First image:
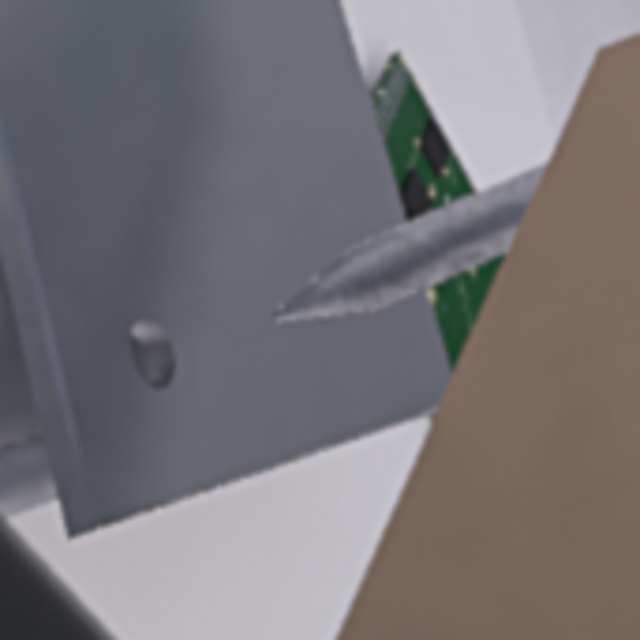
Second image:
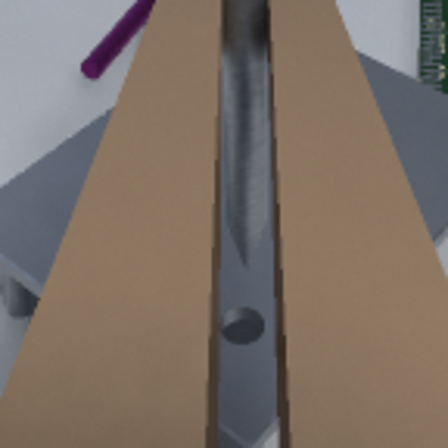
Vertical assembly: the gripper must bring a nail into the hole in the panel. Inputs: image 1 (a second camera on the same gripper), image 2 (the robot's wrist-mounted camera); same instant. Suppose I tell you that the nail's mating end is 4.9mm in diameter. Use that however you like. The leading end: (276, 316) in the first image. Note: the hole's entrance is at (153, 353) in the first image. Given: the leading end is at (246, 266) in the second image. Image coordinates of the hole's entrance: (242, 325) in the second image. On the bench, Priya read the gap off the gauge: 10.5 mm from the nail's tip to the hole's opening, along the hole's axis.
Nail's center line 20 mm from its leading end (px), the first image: (514, 212)
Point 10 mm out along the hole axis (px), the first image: (267, 309)
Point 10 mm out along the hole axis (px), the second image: (241, 266)
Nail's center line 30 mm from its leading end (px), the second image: (245, 48)
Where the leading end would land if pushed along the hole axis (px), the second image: (247, 328)
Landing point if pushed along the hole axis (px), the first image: (156, 362)
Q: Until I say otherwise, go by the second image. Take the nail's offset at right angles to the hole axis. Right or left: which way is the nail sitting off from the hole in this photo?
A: right
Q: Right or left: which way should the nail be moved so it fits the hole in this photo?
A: left
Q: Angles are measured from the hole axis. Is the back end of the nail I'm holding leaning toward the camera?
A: No.
